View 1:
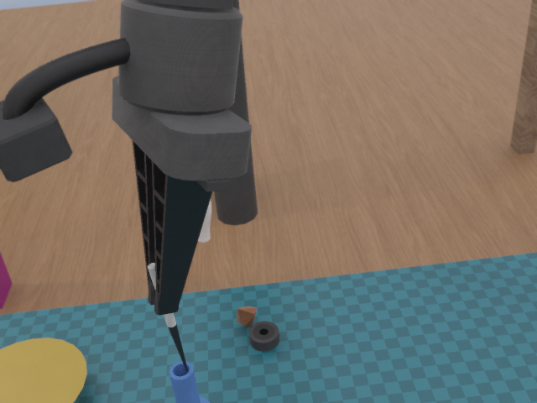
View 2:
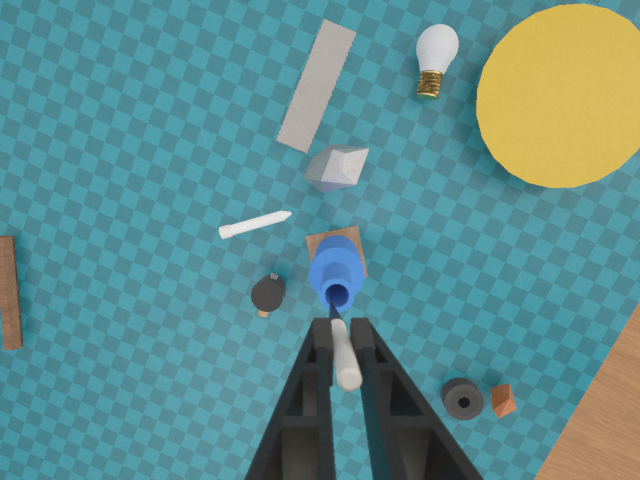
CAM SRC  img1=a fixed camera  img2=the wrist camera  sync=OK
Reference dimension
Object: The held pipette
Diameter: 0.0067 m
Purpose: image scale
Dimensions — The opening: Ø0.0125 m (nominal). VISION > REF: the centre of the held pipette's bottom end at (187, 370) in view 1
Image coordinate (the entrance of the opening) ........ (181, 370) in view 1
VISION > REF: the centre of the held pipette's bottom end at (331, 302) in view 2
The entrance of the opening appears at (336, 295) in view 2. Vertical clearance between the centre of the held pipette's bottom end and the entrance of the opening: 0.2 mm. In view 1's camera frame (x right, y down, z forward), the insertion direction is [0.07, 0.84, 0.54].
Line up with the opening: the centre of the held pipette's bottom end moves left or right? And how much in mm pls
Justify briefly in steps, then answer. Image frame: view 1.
Tip at (187, 370), opening at (181, 370)
Gap along the axis ≈ 0.2 mm
Pushed straight in, it lands at (187, 370)
Its miss has a component of 5.7 px right
Scale that way ≈ 1.35 px/mm
Offset = 5.7 / 1.35 = 4.2 mm
So: left, 4.2 mm
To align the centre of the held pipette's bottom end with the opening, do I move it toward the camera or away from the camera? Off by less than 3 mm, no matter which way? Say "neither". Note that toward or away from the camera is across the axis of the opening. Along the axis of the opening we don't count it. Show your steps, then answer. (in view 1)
View 1: tip at (187, 370), opening at (181, 370)
View 2: tip at (331, 302), opening at (336, 295)
Let g be the gap along the axis, d the offset away from view 1's camera, and s the offset to the right in view 1
s ≈ 4.2 mm
In view 1 it looks -1.3 mm out along the axis: 0.69 g + 0.72 d = -1.3
In view 2 it looks -3.0 mm across the axis (right is positive): 0.97 d - 0.24 s = -3.0
Solving: g = 0.3 mm, d = -2.1 mm
So: neither
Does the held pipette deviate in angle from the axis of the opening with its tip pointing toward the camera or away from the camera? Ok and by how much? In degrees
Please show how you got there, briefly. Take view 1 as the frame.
If it were straight, the held pipette would be seen about 43° from end-on
It's seen about 46° from end-on
Its back end leans 46 - 43 = 3° away from the camera, so its tip points toward the camera
So: toward, 3°
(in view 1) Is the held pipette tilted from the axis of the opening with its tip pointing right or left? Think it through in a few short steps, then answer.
Tip at (187, 370)
50 mm back along its center line: (170, 321)
If it were straight, that would be at (176, 321)
The difference has a component of 5.9 px left
At about 1.43 px/mm, that's 5.9 / 1.43 = 4.1 mm
Its back end leans asin(4.1 / 50) = 5° that way, so its tip points right
So: right
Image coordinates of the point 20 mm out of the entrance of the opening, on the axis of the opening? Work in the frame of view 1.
(177, 351)
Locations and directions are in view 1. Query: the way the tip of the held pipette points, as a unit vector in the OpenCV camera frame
[0.17, 0.84, 0.52]
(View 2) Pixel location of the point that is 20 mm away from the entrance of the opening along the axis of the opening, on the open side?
(336, 306)
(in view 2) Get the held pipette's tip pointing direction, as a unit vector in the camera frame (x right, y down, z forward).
[0.00, -0.07, 1.00]
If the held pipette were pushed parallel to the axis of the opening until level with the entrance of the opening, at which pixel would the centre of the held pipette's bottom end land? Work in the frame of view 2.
(331, 302)
